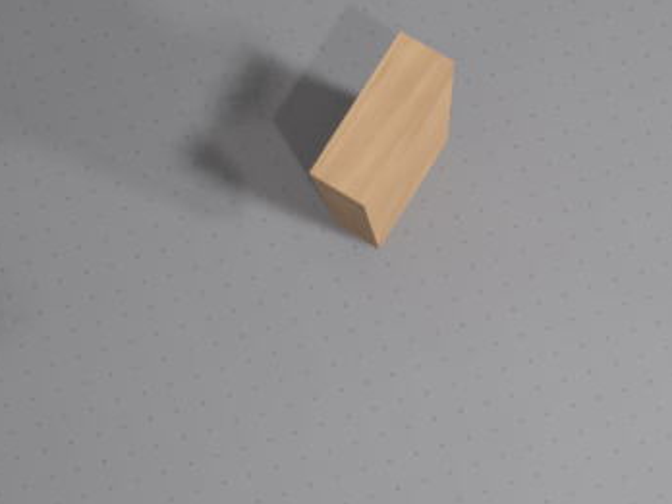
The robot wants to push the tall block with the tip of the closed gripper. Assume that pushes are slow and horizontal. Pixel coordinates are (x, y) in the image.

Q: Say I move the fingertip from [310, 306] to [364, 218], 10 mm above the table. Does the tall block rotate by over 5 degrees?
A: No.

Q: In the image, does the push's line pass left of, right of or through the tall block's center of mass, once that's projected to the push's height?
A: Through it

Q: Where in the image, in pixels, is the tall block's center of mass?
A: [388, 154]

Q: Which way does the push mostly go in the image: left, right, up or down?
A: up
